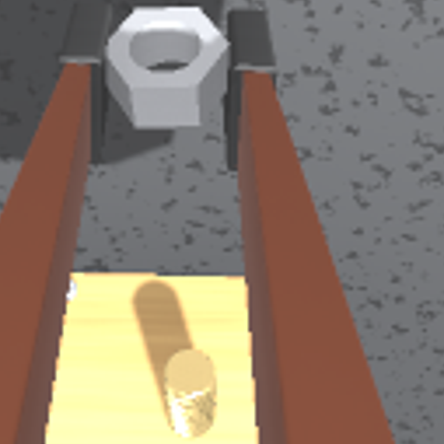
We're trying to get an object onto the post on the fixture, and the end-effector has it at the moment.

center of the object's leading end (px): (169, 86)
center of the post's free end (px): (189, 371)
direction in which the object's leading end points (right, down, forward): [0.11, 0.76, 0.64]
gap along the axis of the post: 88.4 mm
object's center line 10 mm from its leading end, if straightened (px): (168, 46)
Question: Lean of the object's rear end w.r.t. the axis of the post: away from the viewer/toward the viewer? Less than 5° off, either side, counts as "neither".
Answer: neither
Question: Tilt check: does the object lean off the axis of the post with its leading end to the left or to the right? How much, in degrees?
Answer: 3° right
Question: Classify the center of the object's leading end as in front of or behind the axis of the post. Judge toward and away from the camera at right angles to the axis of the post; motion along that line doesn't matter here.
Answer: behind
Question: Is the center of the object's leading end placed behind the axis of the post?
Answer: yes
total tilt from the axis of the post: 3°
